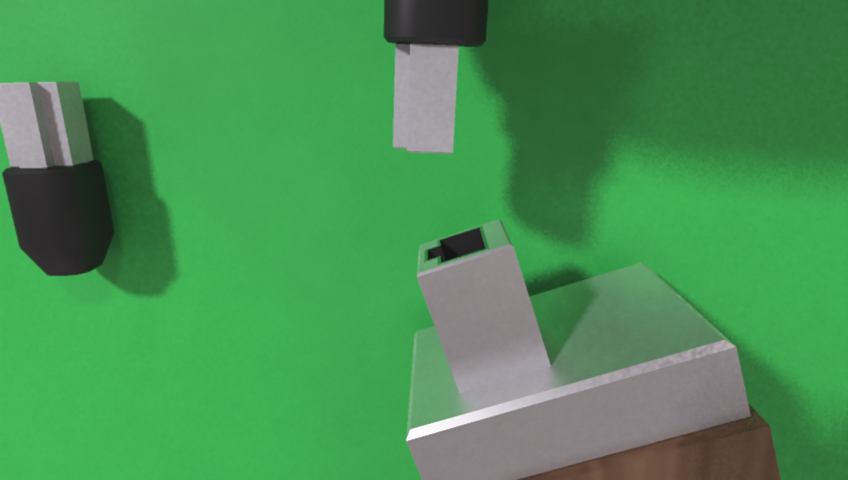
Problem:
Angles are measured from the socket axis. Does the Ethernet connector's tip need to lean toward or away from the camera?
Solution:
It needs to lean toward the camera.

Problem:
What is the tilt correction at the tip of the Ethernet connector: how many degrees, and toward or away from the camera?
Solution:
2° toward the camera

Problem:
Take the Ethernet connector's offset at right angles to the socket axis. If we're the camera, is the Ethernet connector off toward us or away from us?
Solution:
away from us

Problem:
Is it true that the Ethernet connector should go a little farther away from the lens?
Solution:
No

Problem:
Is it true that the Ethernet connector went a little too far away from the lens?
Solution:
Yes

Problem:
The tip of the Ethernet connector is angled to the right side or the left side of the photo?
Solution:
It is angled to the left side.

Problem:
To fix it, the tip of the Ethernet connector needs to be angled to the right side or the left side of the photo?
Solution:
It needs to be angled to the right side.
